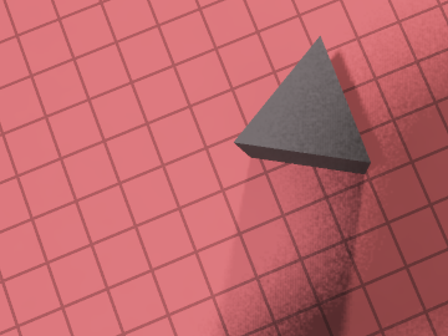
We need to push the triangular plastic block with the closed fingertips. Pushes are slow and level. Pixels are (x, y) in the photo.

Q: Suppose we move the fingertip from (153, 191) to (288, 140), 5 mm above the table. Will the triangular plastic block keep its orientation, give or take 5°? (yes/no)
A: yes
